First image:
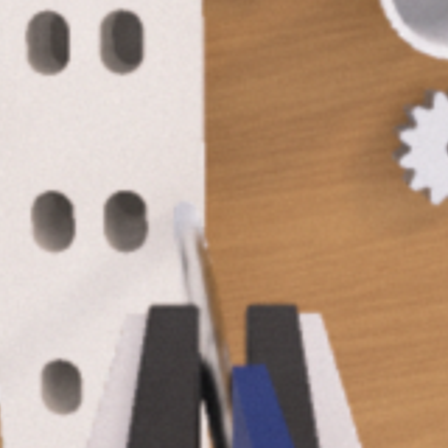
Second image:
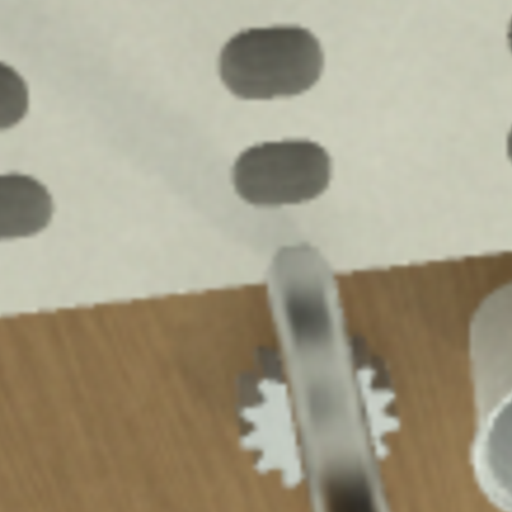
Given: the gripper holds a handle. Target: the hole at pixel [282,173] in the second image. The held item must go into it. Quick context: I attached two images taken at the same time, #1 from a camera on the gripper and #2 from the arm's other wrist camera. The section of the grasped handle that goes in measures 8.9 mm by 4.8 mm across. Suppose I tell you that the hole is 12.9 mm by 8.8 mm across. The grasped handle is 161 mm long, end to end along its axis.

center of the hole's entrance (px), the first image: (125, 221)
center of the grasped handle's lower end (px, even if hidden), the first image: (184, 218)
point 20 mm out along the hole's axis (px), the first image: (118, 245)
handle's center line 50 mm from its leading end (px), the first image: (198, 289)
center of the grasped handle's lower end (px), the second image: (294, 255)
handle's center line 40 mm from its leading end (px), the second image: (337, 453)
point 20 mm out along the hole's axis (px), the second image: (300, 257)
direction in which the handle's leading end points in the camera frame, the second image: [-0.16, -0.73, 0.67]
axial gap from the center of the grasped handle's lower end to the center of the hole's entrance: 0 mm
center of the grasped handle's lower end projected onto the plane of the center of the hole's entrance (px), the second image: (294, 254)
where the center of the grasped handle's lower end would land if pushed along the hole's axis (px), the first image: (184, 218)
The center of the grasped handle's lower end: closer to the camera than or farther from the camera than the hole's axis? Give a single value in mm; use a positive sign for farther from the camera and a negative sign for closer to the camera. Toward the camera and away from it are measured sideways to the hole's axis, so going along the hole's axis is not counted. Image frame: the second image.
12
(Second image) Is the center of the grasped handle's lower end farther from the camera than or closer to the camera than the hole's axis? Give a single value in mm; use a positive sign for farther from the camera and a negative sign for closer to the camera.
12
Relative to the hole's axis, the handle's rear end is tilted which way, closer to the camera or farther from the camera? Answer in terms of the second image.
farther
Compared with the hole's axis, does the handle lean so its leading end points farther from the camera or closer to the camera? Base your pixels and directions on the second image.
closer
